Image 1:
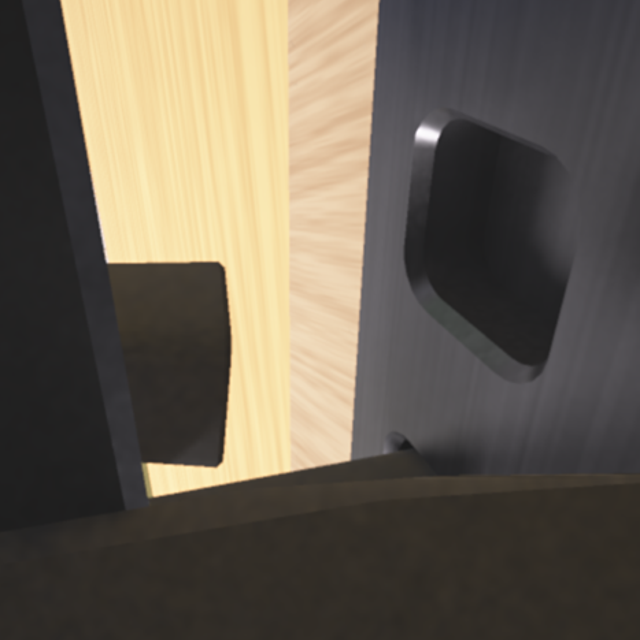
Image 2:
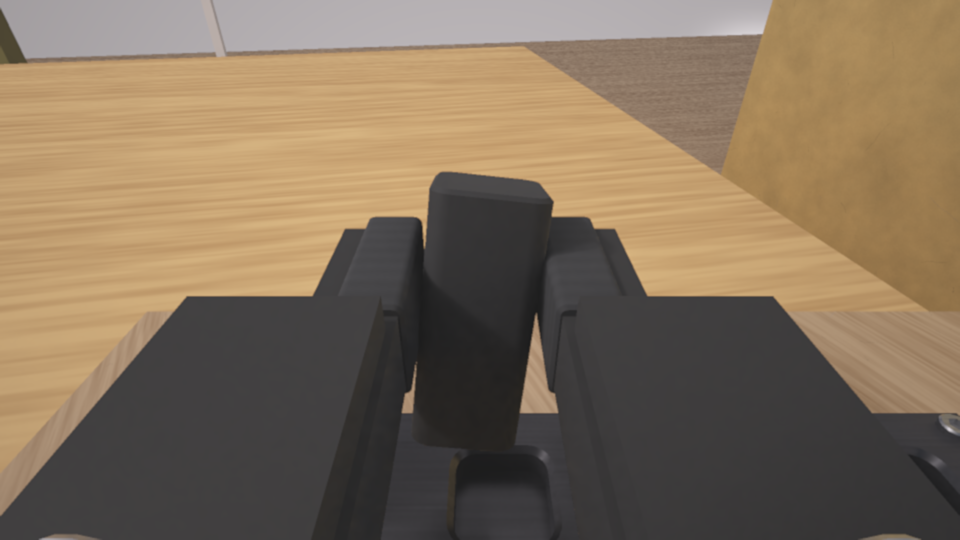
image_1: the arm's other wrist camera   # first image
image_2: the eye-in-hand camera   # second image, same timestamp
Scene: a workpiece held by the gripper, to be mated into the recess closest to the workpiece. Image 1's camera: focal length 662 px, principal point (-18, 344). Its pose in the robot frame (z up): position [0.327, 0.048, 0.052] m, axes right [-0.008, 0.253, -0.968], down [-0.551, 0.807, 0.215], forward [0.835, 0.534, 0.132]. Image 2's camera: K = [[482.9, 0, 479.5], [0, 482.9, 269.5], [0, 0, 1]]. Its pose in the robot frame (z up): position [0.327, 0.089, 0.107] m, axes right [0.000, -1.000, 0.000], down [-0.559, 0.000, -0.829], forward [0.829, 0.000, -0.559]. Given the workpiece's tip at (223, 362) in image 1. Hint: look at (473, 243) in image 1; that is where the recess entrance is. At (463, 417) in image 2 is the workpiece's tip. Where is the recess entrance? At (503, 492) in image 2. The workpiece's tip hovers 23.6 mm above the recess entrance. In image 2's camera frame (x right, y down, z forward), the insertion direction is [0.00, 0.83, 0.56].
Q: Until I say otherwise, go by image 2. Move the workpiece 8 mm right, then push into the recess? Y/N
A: No. Swing the workpiece's back end 6° left and 15° to the near side, pivoting on its tip. Then make that move, and slide it straight in.
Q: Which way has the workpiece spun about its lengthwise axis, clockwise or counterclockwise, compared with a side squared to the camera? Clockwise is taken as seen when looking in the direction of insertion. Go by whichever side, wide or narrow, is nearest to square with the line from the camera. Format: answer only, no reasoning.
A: Counterclockwise
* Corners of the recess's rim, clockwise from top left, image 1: (425, 111), (578, 180), (527, 388), (406, 283)
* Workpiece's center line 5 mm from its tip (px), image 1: (173, 361)
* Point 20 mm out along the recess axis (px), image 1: (255, 291)
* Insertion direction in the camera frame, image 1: [0.97, -0.22, -0.13]
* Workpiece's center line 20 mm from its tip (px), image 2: (475, 314)
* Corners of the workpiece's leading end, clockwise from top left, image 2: (422, 388), (506, 395), (512, 452), (413, 444)
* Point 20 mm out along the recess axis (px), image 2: (506, 429)
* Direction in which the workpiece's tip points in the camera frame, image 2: [-0.11, 0.94, 0.33]
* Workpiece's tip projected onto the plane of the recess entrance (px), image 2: (466, 494)
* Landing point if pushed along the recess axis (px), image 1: (465, 312)
